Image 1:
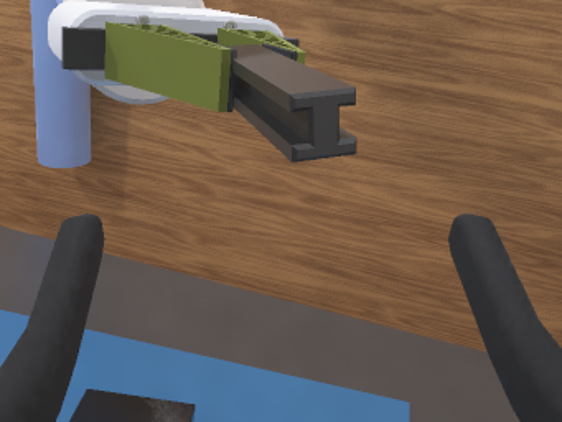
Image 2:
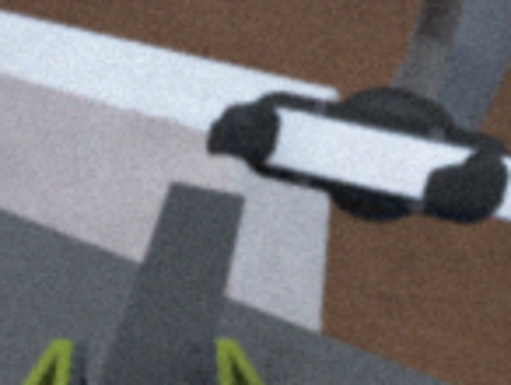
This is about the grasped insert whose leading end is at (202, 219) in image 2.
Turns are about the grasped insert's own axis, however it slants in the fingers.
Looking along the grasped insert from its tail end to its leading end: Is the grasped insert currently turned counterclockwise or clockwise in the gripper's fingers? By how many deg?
clockwise, 8°
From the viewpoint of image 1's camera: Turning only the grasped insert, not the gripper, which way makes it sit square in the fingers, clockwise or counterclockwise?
clockwise
